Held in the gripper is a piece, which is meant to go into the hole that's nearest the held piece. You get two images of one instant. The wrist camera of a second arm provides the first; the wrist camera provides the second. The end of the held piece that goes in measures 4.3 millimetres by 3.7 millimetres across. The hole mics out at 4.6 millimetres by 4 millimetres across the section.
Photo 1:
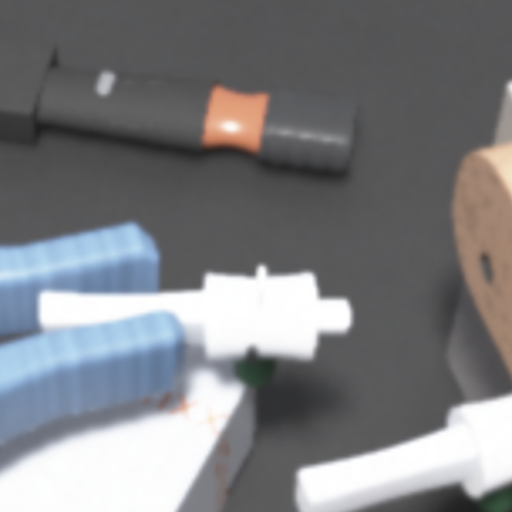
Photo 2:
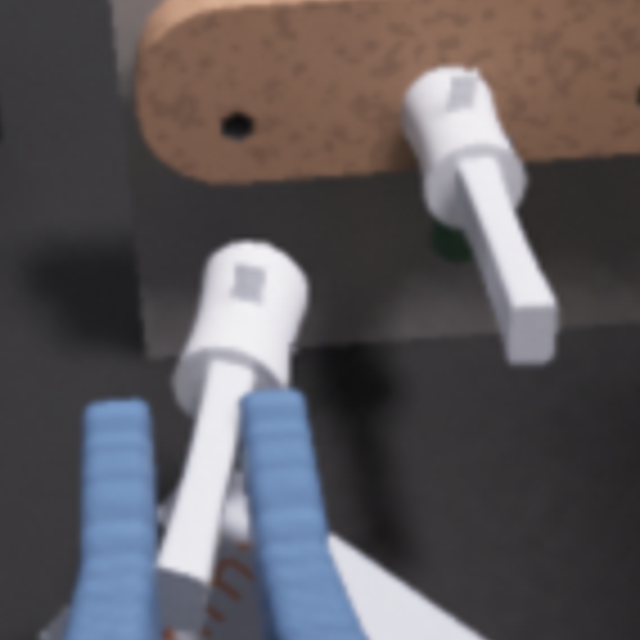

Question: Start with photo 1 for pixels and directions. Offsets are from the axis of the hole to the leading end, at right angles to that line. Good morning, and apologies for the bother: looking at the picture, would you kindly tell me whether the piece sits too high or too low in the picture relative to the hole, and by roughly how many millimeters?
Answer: Too low, by 1.7 mm

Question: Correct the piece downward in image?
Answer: No

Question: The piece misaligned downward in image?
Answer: Yes

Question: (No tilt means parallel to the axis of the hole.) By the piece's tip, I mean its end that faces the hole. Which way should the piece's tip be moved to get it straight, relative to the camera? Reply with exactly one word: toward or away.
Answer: away

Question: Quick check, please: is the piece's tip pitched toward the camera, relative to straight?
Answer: Yes

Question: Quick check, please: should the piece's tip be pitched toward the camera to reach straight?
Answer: No

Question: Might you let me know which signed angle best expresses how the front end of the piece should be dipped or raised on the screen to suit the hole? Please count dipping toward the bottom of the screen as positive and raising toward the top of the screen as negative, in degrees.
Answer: -14°

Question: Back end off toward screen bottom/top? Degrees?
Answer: Toward screen top, 14°

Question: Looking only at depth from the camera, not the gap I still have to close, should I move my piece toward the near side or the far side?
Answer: Toward the near side.
